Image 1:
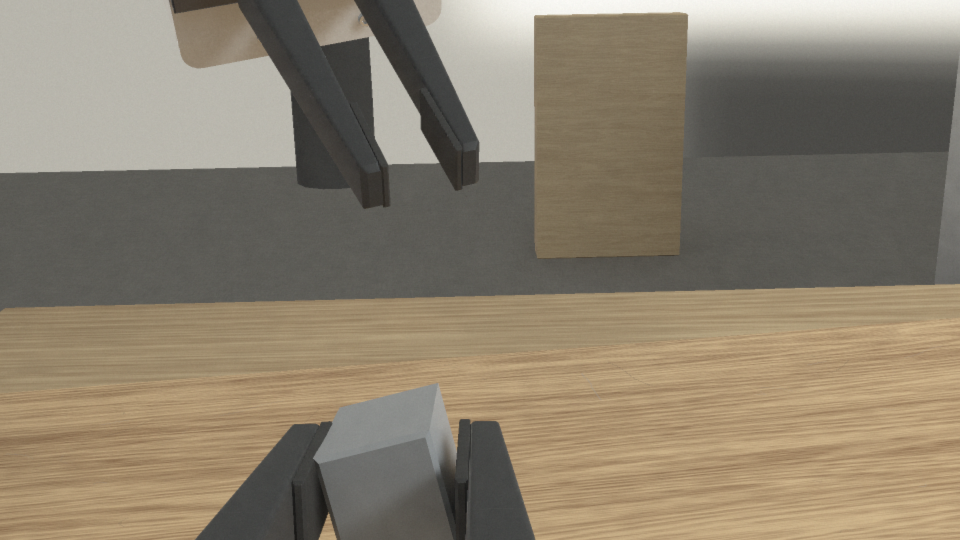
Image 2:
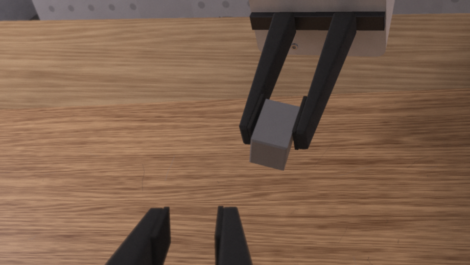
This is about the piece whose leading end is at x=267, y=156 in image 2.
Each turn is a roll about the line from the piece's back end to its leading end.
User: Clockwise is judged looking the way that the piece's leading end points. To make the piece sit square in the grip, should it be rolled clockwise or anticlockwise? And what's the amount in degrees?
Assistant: clockwise, 13°

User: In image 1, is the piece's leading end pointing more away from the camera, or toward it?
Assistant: away

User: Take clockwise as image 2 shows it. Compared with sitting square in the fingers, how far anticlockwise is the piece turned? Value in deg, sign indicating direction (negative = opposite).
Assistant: -13
